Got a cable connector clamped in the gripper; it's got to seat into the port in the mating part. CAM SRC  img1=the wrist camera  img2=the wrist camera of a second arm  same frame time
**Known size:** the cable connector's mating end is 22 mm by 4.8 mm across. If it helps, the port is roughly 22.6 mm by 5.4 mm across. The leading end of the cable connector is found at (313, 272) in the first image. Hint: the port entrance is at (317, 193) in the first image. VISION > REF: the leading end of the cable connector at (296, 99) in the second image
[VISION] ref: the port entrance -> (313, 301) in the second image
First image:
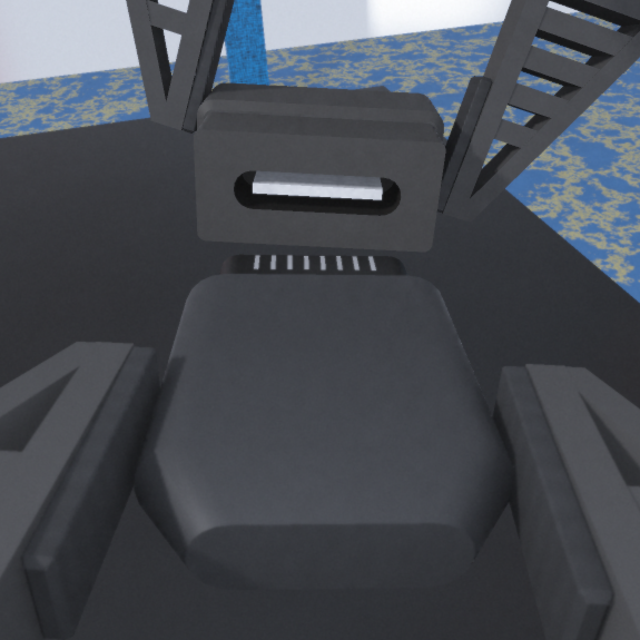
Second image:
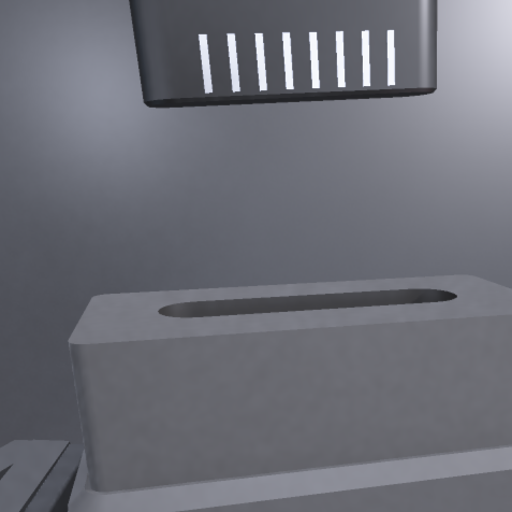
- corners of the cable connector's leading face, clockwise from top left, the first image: (221, 253), (405, 255), (402, 291), (223, 289)
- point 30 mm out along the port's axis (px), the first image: (312, 304)
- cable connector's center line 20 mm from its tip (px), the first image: (319, 370)
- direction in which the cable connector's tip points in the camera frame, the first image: [-0.04, -0.46, 0.88]
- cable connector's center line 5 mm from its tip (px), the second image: (291, 22)
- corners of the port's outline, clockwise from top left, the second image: (160, 303), (438, 287), (467, 300), (159, 319)
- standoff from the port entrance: 14.2 mm
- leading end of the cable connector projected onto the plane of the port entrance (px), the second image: (300, 290)
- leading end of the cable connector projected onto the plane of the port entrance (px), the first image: (315, 226)

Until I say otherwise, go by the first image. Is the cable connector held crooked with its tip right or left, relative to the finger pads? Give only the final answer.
left

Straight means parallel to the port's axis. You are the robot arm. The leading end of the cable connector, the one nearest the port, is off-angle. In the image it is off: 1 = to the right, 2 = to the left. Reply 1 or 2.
2

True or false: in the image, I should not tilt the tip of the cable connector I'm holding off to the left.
True

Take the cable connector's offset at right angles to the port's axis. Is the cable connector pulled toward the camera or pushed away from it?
pushed

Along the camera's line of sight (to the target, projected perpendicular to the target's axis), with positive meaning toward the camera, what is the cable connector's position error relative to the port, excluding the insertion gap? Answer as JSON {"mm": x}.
{"mm": -4.8}

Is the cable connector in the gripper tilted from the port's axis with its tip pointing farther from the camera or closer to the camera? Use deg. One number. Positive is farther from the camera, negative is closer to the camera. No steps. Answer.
0

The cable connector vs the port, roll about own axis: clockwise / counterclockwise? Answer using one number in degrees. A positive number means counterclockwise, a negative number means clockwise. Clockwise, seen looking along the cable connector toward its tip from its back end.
1

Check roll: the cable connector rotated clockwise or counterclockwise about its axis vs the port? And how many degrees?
1° counterclockwise
